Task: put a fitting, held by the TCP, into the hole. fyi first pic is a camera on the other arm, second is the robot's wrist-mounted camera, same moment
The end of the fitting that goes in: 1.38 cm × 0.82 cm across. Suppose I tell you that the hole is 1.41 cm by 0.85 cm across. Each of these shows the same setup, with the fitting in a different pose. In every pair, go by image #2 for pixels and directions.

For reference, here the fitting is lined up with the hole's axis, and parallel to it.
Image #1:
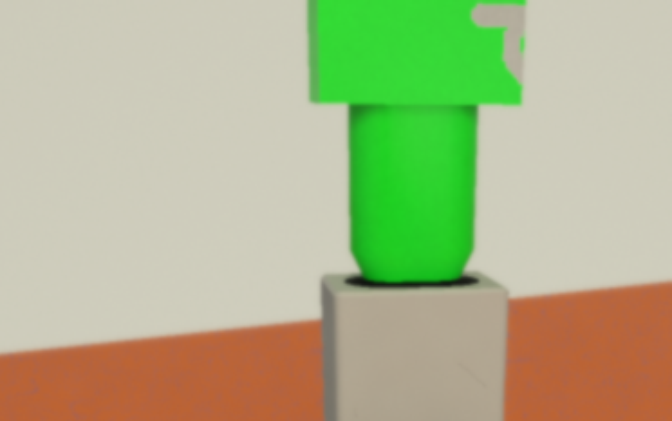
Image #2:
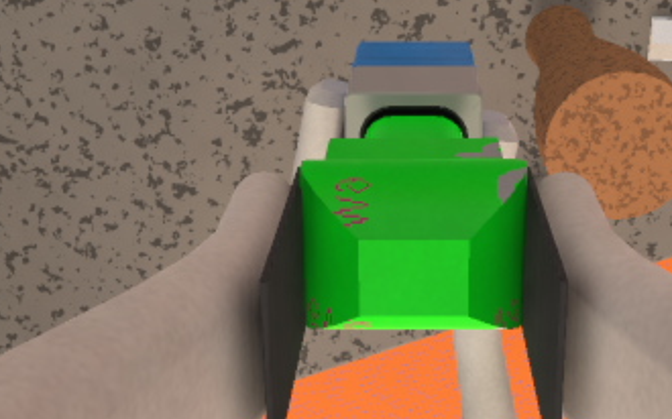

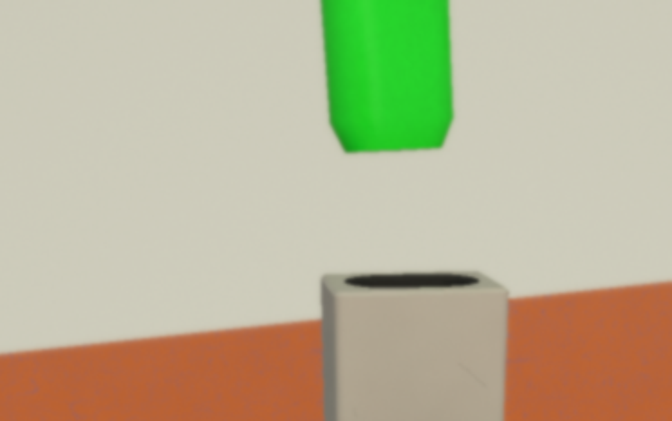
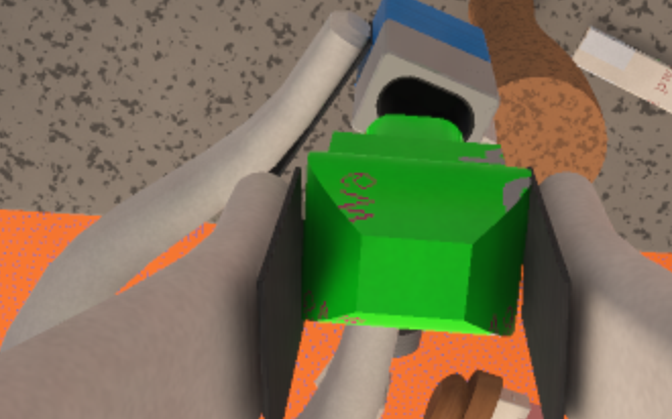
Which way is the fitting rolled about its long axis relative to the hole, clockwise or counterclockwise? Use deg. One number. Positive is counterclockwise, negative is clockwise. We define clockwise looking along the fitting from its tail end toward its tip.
19
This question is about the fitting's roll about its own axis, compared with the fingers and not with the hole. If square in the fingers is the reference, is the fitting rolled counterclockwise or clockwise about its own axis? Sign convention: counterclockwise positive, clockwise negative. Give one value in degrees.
-5
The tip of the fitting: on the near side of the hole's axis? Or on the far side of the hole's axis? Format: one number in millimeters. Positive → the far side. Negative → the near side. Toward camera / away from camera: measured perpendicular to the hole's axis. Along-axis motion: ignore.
-0.9
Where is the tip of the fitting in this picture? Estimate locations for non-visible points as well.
[413, 140]
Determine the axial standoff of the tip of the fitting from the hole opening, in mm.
13.6

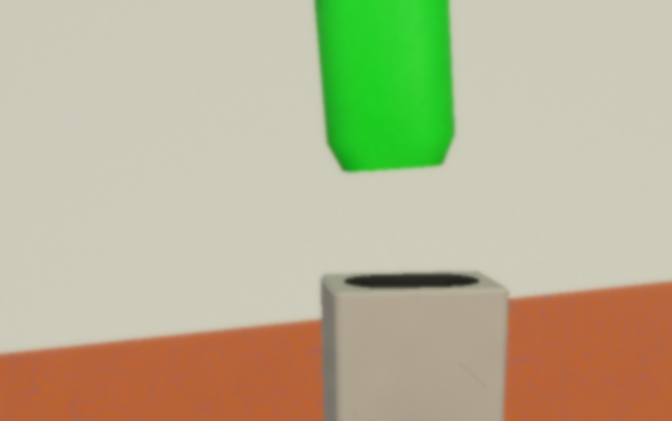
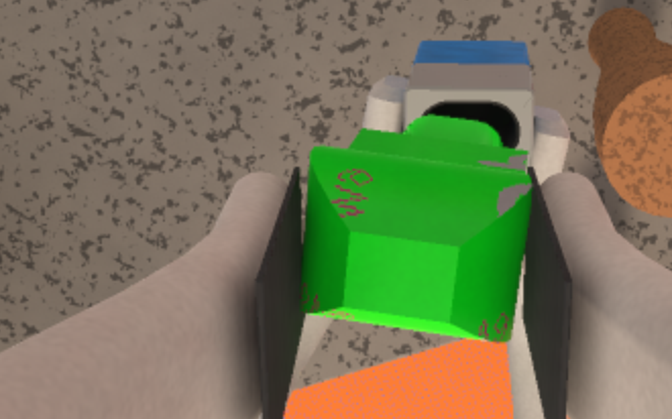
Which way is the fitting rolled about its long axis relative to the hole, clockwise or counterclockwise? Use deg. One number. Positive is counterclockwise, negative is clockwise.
-6
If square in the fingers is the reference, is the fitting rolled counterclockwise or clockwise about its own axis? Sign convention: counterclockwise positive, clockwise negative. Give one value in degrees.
-6
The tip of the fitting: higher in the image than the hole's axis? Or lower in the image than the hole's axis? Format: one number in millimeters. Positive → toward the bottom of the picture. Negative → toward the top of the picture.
-1.5
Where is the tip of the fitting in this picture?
[454, 142]
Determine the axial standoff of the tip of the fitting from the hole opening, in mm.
11.8

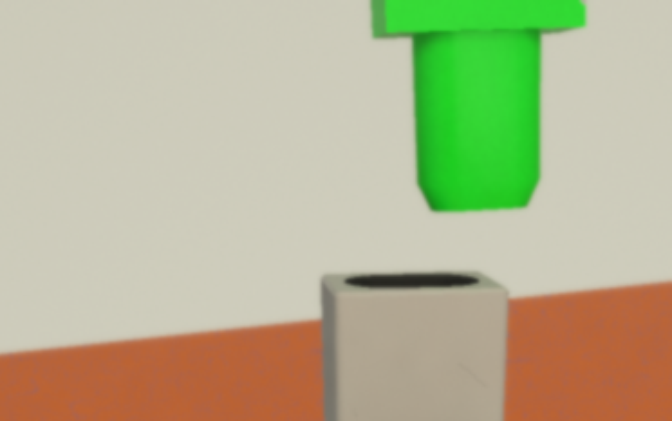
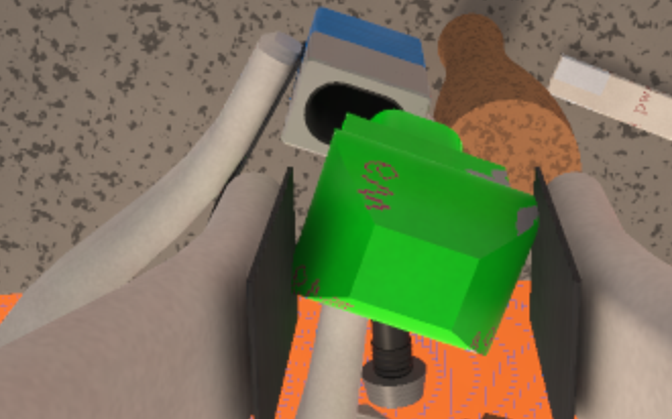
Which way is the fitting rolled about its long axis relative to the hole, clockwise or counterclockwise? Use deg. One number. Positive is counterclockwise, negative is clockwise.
-1
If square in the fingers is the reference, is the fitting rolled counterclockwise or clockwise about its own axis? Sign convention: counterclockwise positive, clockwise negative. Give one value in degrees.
-19
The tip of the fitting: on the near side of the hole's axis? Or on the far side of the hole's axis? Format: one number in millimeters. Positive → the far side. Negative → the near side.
1.1
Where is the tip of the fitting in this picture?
[413, 140]
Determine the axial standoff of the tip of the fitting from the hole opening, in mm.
7.4

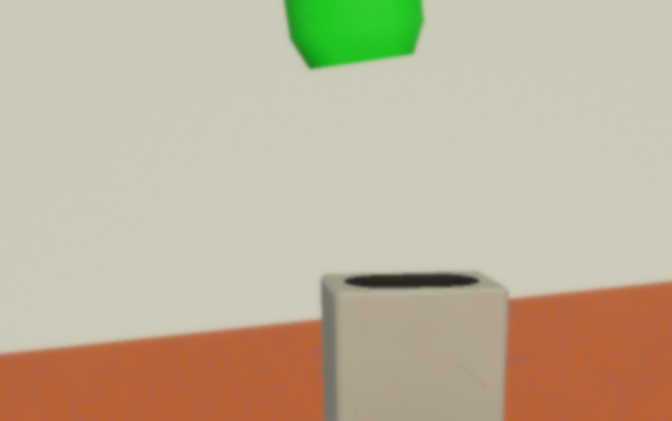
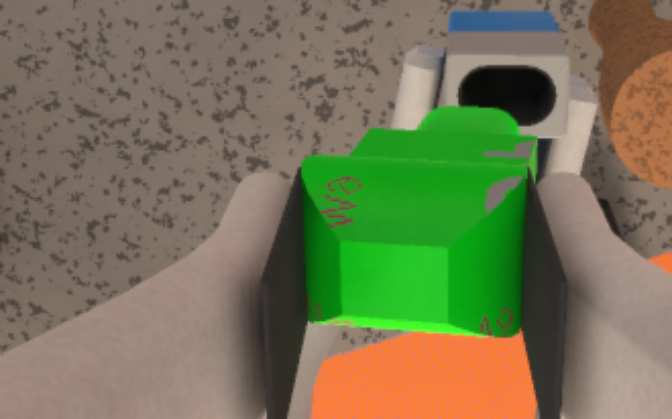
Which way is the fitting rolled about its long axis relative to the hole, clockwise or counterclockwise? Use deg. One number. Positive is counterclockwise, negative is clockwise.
0
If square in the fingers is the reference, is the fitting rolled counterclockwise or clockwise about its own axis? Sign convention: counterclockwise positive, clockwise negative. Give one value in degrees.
0
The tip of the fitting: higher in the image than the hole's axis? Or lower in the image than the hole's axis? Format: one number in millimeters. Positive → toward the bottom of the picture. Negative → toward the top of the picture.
-0.1
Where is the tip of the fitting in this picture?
[472, 130]
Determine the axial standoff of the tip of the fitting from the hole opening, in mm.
22.1
